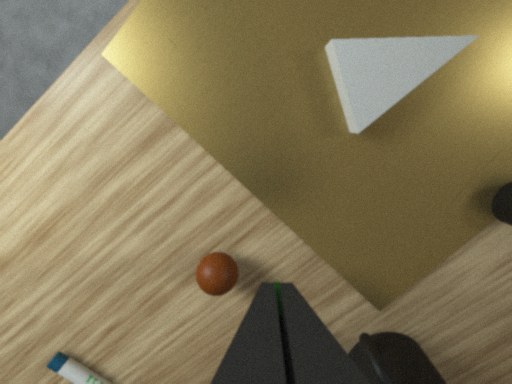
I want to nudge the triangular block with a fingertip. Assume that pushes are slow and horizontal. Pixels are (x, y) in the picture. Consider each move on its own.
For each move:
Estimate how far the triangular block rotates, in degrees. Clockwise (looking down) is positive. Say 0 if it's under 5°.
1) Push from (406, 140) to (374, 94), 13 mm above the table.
28
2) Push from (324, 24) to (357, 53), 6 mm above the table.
-14
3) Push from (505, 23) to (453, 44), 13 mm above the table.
0
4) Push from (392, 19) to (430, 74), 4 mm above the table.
35
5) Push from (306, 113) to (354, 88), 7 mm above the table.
0
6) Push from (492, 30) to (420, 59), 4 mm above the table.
0
